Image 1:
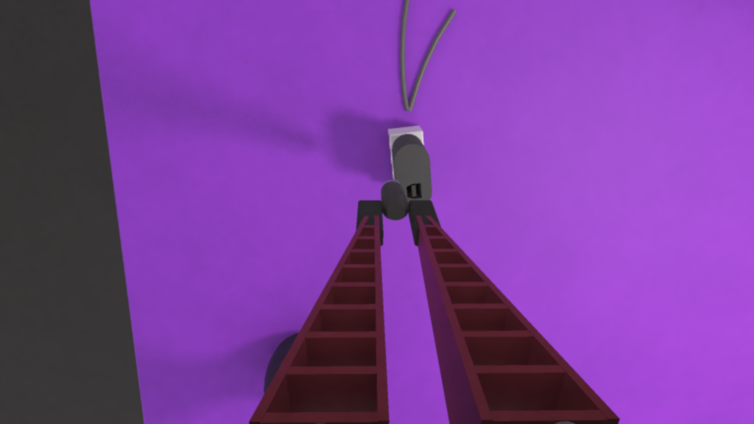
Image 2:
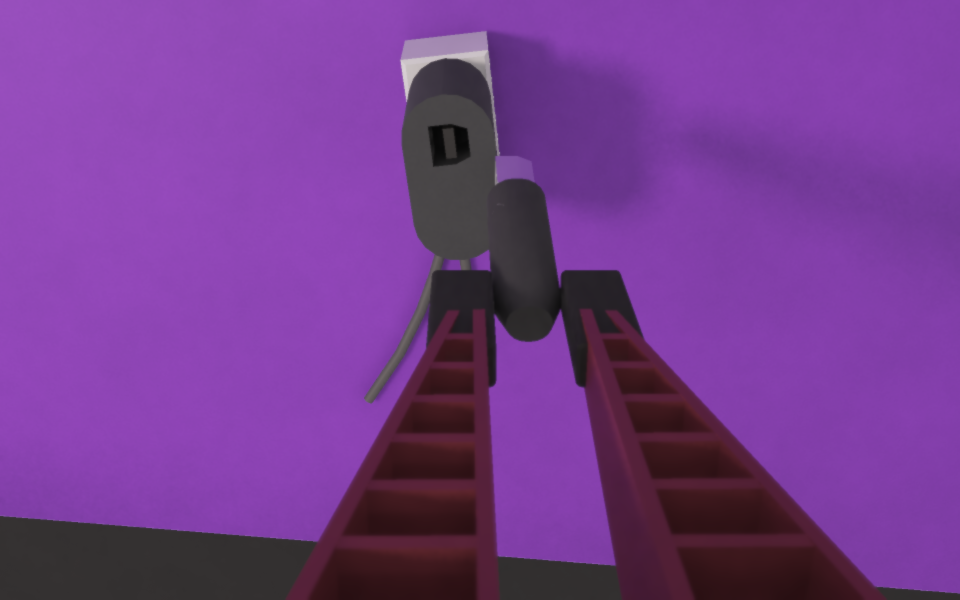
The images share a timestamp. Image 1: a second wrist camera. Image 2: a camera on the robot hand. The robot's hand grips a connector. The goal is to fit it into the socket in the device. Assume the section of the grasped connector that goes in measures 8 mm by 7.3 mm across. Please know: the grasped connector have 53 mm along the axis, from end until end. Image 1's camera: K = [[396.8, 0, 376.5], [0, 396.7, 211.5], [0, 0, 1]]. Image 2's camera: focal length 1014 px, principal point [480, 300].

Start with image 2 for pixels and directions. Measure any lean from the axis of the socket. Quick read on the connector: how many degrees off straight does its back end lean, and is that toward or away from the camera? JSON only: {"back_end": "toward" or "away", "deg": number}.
{"back_end": "away", "deg": 7}
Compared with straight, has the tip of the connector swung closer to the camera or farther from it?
closer
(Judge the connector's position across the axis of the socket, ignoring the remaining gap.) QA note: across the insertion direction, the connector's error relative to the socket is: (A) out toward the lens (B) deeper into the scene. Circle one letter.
B
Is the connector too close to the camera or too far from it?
Too far
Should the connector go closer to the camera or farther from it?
Closer
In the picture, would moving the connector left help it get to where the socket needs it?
Yes
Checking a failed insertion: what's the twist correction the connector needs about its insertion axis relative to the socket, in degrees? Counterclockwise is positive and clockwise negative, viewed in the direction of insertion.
7°
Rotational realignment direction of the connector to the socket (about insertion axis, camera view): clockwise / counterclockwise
counterclockwise
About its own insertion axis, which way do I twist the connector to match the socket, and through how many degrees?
Counterclockwise, through 7 degrees.
